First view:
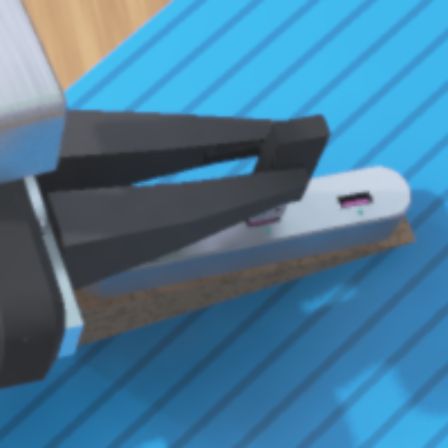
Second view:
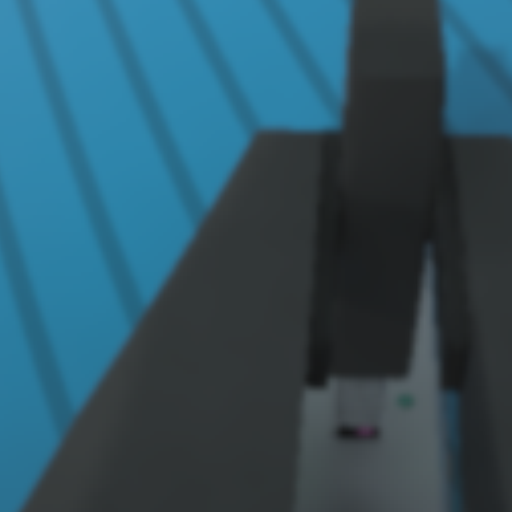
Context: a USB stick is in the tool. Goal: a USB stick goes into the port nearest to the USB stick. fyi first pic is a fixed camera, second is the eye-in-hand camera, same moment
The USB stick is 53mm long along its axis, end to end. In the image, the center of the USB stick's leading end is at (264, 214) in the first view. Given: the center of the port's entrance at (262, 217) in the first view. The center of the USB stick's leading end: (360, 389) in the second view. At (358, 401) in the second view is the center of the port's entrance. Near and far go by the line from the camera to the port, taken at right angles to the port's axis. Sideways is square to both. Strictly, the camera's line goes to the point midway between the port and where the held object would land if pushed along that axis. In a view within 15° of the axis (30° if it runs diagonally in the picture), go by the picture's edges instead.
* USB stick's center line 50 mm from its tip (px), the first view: (300, 133)
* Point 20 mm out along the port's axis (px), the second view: (371, 289)
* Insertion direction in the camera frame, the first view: [-0.20, 0.47, 0.86]
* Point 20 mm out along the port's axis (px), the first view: (276, 186)
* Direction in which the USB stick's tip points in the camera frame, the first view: [-0.20, 0.47, 0.86]
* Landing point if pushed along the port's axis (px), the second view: (358, 400)

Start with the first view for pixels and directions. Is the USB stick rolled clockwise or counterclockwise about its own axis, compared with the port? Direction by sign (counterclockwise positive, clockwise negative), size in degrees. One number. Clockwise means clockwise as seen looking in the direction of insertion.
0
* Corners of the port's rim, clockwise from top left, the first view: (243, 214), (277, 208), (282, 220), (248, 226)

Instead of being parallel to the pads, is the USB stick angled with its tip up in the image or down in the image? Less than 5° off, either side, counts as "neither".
neither
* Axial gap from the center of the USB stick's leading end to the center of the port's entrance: 2 mm

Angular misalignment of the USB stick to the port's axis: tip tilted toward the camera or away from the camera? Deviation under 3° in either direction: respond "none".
none
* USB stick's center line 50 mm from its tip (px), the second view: (395, 49)
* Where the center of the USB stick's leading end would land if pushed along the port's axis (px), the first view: (263, 217)

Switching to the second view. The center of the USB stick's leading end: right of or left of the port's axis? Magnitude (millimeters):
0 mm
